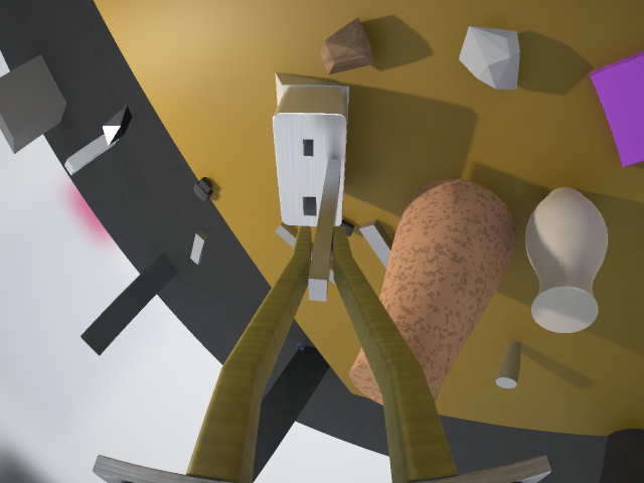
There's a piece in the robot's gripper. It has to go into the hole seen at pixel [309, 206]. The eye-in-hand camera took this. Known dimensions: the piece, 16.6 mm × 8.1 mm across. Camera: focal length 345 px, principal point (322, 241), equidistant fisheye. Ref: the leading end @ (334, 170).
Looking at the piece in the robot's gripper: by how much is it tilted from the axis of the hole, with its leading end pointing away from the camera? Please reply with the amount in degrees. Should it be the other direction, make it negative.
0

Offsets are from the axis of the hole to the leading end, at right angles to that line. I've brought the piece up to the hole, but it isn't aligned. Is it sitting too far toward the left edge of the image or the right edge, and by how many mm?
The right edge, 13.7 mm

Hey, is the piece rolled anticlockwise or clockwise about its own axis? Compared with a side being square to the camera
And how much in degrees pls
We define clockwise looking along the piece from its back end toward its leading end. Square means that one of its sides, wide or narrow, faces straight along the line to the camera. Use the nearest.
5° anticlockwise

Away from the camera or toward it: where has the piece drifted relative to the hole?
Toward it

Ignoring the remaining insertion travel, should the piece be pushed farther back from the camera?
Yes.

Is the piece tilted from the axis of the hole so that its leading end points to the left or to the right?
right

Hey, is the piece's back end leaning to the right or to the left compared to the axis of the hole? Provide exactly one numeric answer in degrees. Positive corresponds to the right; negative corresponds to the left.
-2

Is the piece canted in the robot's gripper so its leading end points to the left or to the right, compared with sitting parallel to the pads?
right

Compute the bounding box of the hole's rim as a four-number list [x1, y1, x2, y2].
[303, 196, 316, 216]

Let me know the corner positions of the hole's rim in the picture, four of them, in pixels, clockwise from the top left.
(303, 196), (316, 197), (316, 216), (303, 215)

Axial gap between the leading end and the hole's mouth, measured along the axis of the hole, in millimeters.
3.0 mm

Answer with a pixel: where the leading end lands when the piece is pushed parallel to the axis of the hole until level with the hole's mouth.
(334, 167)

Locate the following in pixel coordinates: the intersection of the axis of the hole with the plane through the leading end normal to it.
(309, 209)
